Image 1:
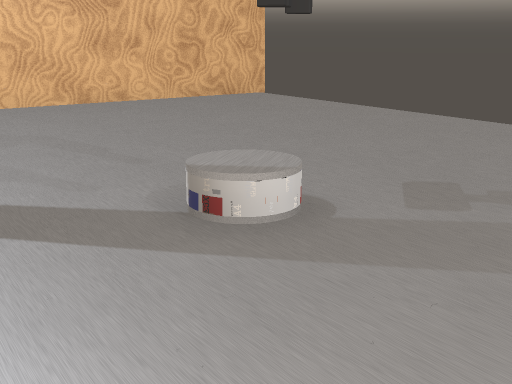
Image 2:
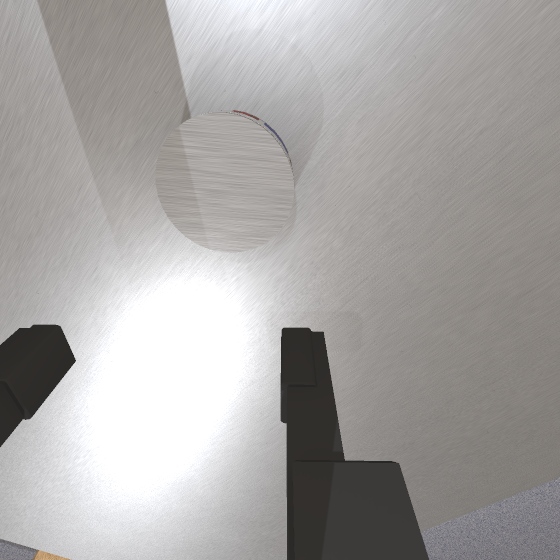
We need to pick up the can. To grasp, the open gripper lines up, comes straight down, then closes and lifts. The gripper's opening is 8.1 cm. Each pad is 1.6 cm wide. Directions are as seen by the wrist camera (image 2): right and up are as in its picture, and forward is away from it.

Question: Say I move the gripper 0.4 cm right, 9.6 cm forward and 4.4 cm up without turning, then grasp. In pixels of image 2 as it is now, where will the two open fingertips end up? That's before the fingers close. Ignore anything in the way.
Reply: [169, 251] and [286, 252]

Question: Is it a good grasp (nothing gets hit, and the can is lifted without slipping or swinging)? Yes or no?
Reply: No

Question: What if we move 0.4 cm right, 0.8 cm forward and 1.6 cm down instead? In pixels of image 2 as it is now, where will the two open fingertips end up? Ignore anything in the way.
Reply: [92, 377] and [290, 380]

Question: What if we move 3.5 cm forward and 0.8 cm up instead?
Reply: [116, 313] and [280, 314]
